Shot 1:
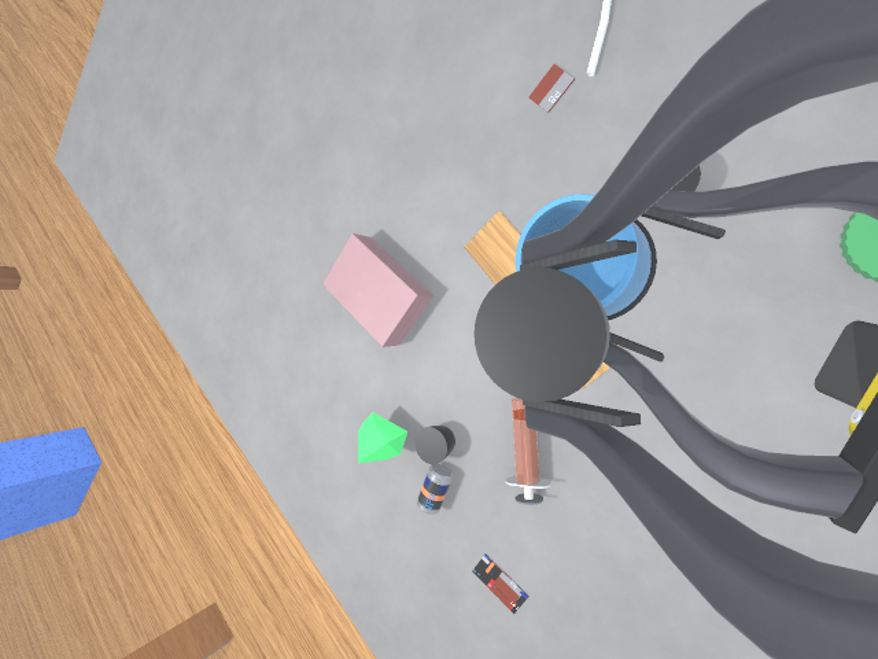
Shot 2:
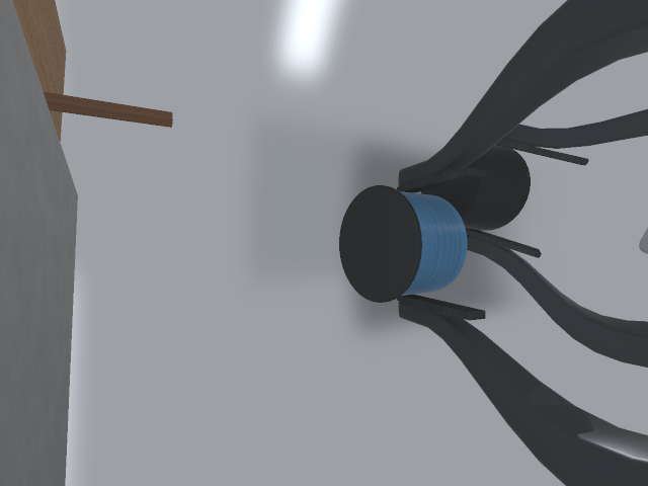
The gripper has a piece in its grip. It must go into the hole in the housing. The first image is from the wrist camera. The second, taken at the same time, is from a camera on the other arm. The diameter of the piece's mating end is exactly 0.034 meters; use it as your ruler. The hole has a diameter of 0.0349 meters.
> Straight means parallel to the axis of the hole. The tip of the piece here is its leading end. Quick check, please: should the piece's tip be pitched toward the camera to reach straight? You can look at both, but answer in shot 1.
Yes
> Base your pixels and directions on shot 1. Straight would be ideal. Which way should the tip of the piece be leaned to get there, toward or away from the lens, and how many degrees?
Toward the lens, 4°
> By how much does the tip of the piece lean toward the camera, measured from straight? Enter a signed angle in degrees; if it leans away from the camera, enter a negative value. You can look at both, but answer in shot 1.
-4°
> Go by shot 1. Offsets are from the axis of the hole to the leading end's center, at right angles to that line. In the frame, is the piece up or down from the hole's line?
It's down from the line in the frame.
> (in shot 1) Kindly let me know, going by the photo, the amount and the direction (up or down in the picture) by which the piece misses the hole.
Down, 25 mm
